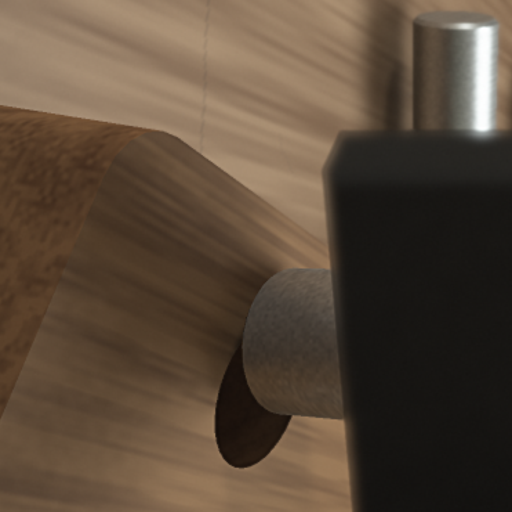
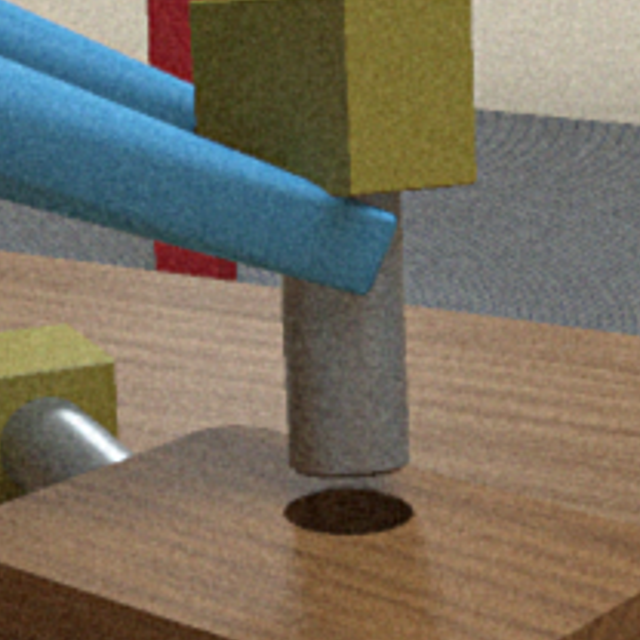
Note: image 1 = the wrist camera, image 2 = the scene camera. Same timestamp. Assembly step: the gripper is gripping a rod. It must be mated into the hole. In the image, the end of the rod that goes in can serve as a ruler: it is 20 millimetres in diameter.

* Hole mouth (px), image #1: (261, 393)
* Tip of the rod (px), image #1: (284, 339)
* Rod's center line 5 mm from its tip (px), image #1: (313, 341)
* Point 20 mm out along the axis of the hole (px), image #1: (384, 423)
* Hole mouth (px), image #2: (348, 511)
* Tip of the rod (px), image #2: (349, 468)
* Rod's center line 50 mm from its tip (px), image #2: (337, 162)
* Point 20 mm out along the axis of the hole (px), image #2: (348, 394)
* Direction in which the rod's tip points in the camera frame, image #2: [0.03, 0.98, 0.20]
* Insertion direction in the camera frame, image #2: [-0.01, 0.93, 0.37]
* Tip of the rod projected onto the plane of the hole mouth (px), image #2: (349, 492)
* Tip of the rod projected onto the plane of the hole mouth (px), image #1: (259, 334)

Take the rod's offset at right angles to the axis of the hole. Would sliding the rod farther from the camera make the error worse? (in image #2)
Yes

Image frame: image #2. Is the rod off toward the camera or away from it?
away

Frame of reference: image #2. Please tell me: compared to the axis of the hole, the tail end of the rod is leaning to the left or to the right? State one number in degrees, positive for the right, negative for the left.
-2

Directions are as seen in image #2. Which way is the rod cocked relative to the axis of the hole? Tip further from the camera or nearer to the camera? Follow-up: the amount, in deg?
Nearer, 10°

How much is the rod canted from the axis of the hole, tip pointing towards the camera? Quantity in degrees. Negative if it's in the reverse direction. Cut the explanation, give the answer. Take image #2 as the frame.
+10

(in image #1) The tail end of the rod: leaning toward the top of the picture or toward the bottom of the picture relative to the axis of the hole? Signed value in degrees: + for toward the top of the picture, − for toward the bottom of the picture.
+7

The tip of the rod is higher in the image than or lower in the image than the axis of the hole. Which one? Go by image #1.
Higher

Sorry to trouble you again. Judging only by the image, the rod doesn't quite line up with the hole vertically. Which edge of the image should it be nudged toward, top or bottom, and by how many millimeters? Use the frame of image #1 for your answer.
Bottom, 7.8 mm
